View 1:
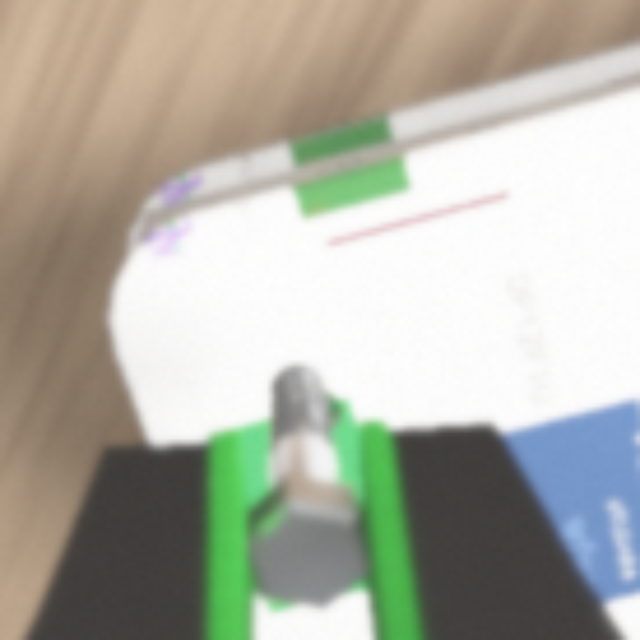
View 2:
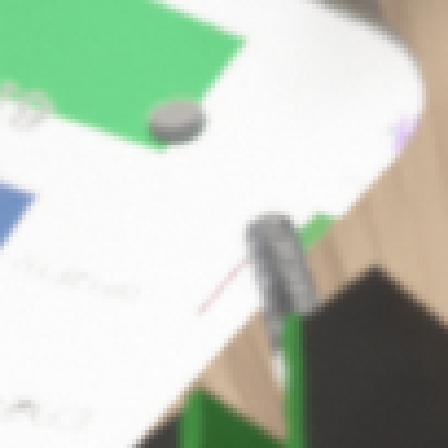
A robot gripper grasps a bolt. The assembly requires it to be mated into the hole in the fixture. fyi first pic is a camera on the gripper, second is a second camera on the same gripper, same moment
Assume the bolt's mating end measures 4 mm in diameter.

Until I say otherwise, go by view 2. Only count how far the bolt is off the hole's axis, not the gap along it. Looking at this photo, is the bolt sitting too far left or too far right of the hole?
It's sitting too far right.
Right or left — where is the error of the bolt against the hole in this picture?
Right
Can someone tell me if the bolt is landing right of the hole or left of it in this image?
It's landing right of it.
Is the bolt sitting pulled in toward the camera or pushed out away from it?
Pushed out away from the camera, 4 mm.
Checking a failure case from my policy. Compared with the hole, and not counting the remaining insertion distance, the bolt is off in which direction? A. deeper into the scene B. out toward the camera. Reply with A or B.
A
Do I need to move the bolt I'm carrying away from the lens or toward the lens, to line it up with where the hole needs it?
I need to move it toward the lens.
